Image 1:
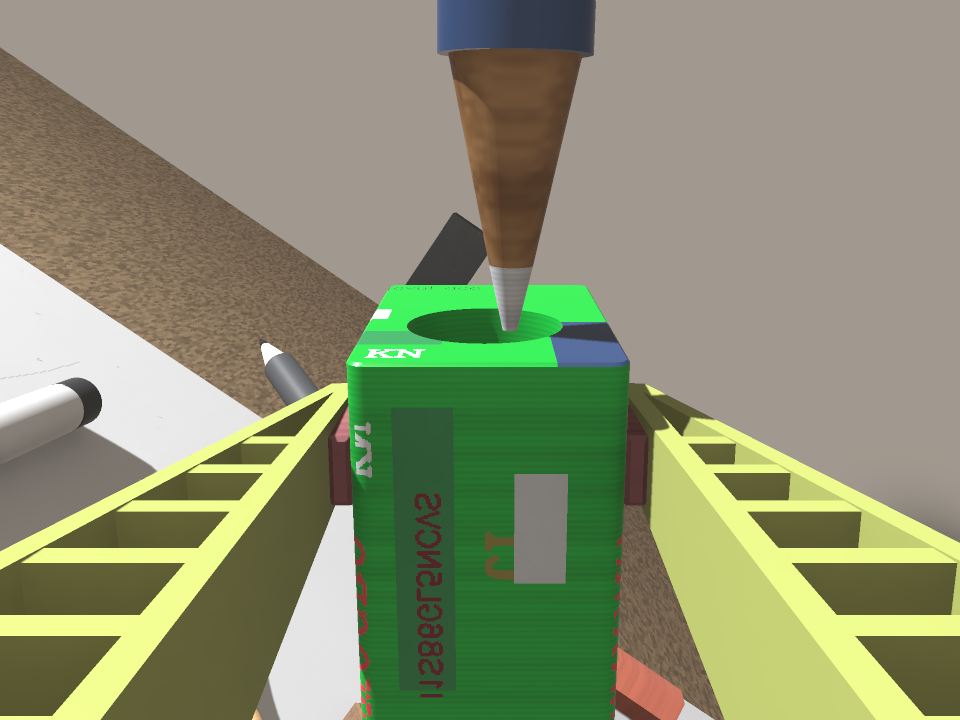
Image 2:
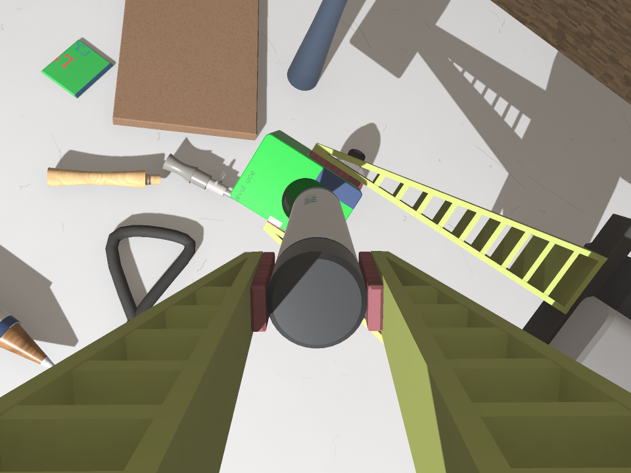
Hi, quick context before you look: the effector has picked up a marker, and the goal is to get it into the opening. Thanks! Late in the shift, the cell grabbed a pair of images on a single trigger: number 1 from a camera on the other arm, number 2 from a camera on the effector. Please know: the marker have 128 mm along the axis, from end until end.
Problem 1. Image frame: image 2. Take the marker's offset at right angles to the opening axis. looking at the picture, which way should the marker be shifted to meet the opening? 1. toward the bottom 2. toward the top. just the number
1
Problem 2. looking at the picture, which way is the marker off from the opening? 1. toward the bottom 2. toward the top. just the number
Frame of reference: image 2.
2
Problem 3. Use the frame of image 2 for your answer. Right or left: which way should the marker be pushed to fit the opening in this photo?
It should be pushed to the left.
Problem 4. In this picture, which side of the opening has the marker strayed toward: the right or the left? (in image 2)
It has strayed toward the right.
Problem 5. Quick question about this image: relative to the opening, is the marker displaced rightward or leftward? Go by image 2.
It's displaced rightward.
